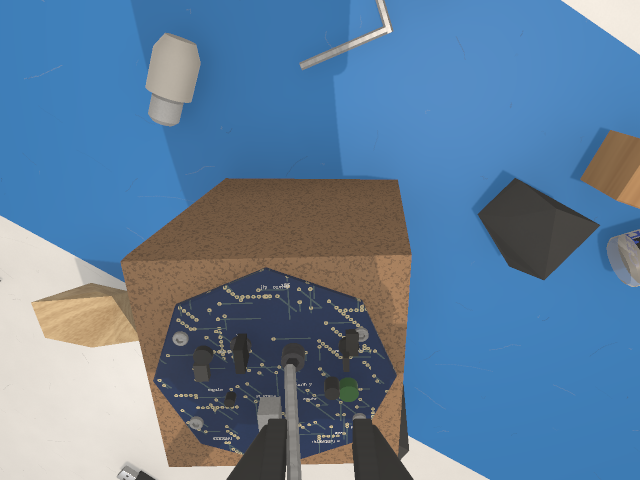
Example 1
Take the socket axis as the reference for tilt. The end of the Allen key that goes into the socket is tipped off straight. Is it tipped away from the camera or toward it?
toward
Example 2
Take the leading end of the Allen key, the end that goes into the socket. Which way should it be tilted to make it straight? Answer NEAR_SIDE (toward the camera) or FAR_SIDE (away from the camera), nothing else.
FAR_SIDE
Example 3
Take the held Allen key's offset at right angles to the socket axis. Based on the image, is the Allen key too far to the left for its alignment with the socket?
Yes
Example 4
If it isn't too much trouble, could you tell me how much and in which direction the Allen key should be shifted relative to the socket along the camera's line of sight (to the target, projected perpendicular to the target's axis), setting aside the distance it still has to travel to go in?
1.5 mm toward the camera
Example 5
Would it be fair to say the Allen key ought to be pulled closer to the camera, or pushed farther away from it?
pulled
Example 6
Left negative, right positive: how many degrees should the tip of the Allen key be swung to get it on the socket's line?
6°
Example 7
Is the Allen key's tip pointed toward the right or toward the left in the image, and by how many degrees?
Toward the left, 6°
